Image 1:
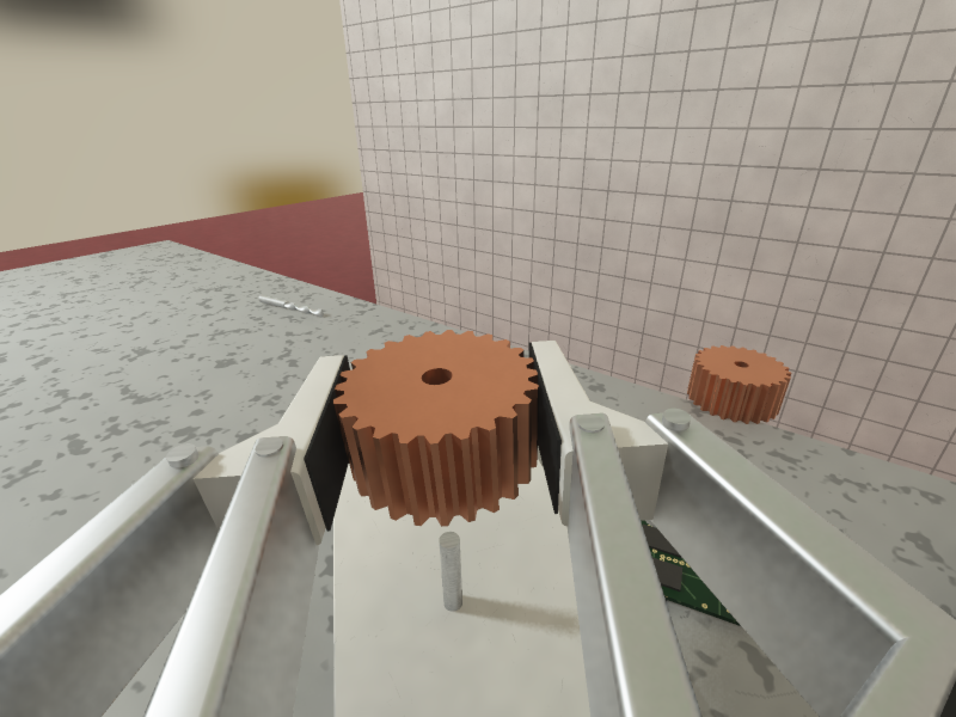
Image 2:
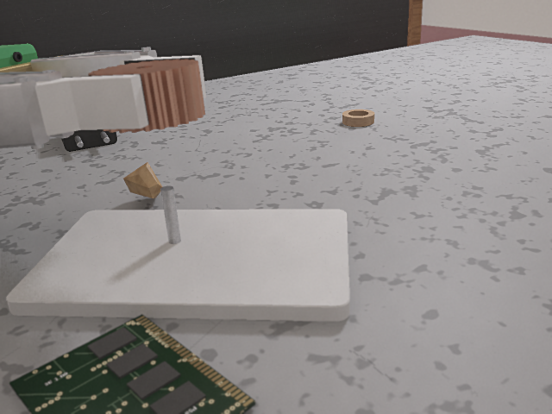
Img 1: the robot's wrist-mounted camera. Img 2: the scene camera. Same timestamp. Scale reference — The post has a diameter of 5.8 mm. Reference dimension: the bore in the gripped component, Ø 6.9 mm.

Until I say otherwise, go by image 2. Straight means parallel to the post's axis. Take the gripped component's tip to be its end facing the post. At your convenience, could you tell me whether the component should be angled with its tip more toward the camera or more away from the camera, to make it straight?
Away

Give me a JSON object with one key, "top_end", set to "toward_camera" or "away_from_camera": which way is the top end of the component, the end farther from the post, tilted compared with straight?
{"top_end": "away_from_camera"}

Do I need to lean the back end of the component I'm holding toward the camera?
Yes.

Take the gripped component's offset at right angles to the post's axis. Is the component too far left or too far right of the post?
left

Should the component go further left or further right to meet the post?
right

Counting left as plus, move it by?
-2 mm
